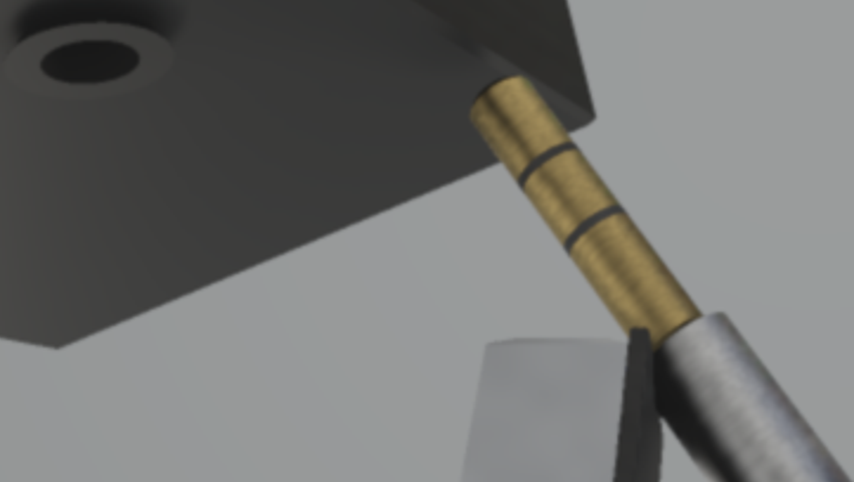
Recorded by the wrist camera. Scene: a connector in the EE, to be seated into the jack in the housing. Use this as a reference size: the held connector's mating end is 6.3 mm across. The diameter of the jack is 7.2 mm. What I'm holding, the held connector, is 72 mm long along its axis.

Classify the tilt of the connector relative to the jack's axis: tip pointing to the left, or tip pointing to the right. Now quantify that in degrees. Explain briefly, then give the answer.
Tip at (494,93)
30 mm back along its center line: (681,347)
If it were straight, that would be at (563,405)
The difference has a component of 123.1 px to the right
At about 11.8 px/mm, that's 123.1 / 11.8 = 10.4 mm
Its tail end leans asin(10.4 / 30) = 20° that way, so its tip points to the left
So: 20° left
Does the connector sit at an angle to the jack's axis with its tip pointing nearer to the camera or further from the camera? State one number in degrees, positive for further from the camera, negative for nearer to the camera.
5
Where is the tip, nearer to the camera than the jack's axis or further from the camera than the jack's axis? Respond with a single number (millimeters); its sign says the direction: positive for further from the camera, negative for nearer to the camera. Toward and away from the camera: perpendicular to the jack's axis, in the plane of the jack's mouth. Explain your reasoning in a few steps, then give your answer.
Tip at (494,93), jack at (90,61)
Gap along the axis ≈ 1.9 mm
Pushed straight in, it lands at (490,75)
Its miss has a component of 72.8 px further from the camera
Scale that way ≈ 5.48 px/mm
Offset = 72.8 / 5.48 = 13.3 mm
So: 13.3
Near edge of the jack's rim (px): (81,40)
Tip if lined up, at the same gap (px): (92,82)
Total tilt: 21°
